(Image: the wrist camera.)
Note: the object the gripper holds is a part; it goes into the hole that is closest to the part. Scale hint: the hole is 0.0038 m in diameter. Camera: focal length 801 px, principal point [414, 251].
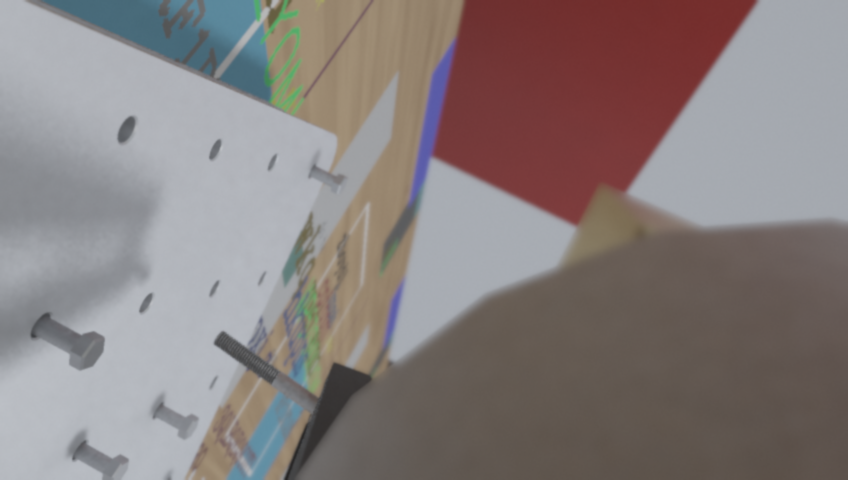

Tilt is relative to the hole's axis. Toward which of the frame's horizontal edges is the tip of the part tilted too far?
Toward the top edge

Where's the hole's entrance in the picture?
[147, 303]

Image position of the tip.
[218, 337]

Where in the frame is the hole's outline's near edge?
[143, 301]

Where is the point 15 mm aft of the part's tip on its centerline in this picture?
[289, 387]

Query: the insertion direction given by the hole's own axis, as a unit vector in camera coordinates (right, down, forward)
[-0.89, -0.44, 0.11]

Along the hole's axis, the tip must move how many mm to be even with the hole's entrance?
13.9 mm

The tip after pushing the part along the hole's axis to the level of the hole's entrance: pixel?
[148, 300]
